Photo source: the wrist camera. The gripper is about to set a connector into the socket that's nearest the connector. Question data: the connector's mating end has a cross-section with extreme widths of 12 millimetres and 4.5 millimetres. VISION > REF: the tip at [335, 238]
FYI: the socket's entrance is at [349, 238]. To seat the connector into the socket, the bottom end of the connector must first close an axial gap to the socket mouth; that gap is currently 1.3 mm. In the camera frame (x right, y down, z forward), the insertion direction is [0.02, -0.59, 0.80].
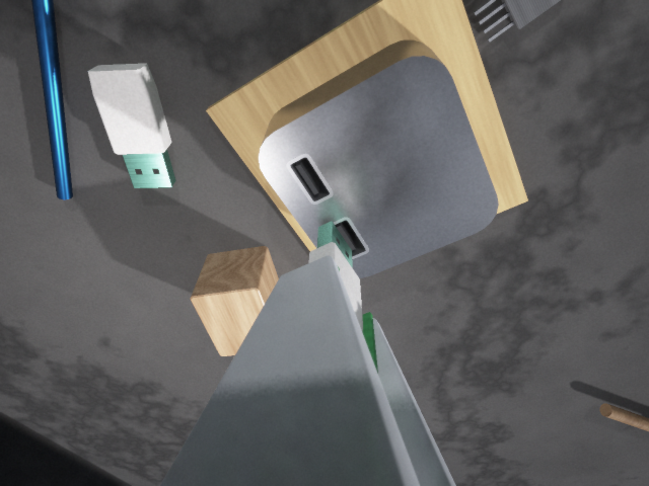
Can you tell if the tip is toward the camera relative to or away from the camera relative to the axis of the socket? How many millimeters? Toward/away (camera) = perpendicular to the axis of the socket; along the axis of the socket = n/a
Toward, 1.0 mm

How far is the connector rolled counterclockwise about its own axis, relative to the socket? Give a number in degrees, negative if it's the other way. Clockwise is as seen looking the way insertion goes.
0

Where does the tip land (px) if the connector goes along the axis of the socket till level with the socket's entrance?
[335, 236]

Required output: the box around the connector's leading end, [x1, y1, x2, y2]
[317, 220, 352, 256]

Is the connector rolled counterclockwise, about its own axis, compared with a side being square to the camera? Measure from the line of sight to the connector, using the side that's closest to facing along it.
Yes

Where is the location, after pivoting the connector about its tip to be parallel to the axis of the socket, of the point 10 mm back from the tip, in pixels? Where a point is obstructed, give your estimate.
[335, 260]

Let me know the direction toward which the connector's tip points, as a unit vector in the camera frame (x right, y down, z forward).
[0.02, -0.59, 0.80]

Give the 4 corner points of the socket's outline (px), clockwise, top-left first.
[330, 226], [346, 219], [366, 250], [351, 257]

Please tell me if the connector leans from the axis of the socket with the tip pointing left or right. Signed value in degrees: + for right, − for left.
0

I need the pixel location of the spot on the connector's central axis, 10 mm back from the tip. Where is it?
[335, 260]

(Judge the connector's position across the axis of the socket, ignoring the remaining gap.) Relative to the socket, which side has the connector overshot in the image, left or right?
Left

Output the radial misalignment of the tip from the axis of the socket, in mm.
4.1 mm
